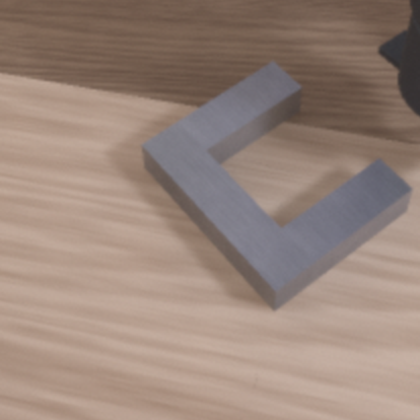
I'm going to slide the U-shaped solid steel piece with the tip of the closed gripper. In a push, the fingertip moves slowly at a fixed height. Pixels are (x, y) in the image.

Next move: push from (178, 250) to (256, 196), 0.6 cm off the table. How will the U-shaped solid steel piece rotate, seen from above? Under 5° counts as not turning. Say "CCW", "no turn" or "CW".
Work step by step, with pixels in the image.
In the image, it goes mostly right.
The center of mass is at (261, 186). Projected to the push's height, it's at (261, 191).
The push's line passes through the center of mass.
Pushing right, through the center of mass, slides it with almost no turn.
Answer: no turn
